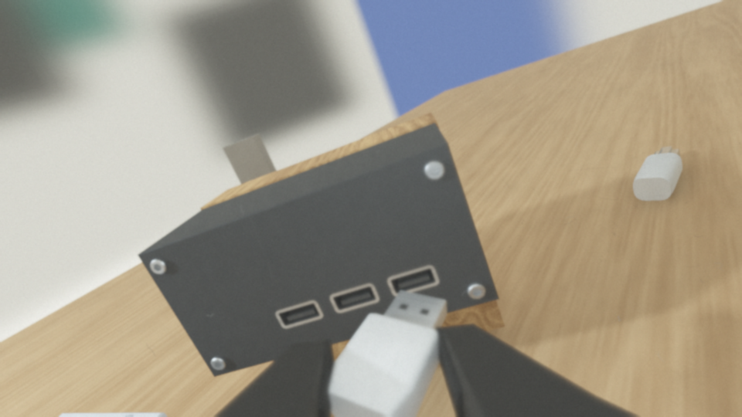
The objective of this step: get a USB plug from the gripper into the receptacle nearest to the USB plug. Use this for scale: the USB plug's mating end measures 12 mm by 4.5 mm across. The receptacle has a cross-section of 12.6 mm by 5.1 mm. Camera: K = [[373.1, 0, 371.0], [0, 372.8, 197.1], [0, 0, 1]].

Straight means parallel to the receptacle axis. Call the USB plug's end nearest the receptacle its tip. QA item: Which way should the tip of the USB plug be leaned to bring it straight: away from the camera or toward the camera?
The tip should be leaned 5° away from the camera.
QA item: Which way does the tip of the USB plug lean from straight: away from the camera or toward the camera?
The tip leans 5° toward the camera.
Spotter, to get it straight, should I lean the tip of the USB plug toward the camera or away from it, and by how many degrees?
Away from the camera, 5°
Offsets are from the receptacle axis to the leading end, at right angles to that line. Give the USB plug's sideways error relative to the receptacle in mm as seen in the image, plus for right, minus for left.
+2.3 mm
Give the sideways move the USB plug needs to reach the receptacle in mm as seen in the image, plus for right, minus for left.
-2.3 mm
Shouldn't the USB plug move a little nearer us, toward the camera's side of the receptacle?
No
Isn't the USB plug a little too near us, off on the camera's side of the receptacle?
Yes
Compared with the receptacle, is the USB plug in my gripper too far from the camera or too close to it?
It's too close to the camera.
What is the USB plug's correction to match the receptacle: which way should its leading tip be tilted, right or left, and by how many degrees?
Left, 24 degrees
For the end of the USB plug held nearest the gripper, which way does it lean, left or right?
left
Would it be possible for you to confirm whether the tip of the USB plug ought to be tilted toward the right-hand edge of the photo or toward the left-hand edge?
It ought to be tilted toward the left-hand edge.
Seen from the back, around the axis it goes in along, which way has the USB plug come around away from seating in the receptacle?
Clockwise
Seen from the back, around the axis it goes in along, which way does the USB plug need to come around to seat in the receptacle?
Counterclockwise
